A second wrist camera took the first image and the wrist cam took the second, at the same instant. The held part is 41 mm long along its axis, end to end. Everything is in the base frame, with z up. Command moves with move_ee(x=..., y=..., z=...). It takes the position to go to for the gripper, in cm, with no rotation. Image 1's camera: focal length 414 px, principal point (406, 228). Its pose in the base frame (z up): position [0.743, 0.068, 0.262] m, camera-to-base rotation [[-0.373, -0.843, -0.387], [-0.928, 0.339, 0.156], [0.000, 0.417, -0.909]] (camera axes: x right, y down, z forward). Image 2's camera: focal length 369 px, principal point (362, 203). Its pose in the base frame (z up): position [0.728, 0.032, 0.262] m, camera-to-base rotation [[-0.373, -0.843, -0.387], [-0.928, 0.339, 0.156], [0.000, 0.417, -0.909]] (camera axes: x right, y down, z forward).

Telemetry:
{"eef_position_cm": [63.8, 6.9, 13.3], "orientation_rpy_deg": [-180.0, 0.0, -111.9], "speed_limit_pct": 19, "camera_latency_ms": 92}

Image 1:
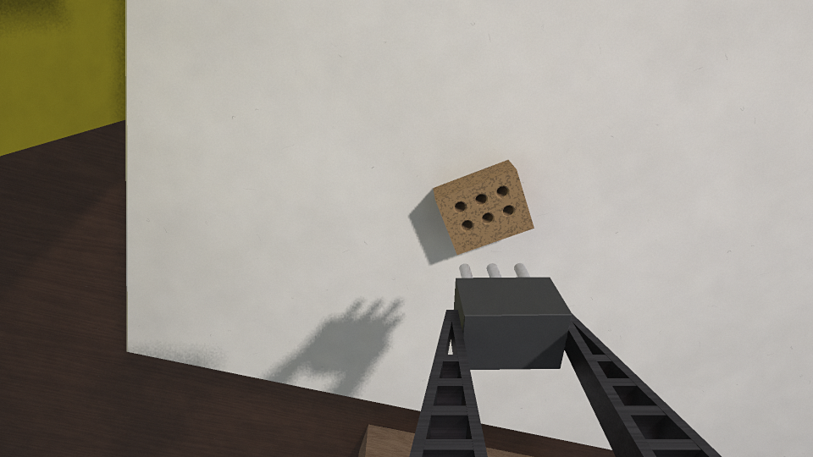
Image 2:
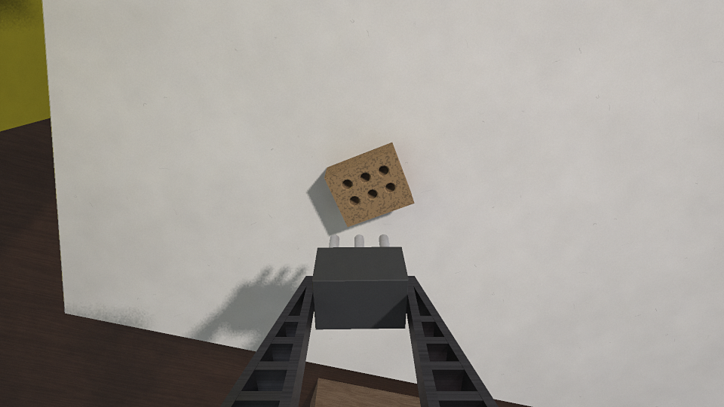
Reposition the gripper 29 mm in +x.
move_ee(x=66.7, y=6.9, z=13.3)
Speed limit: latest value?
19%
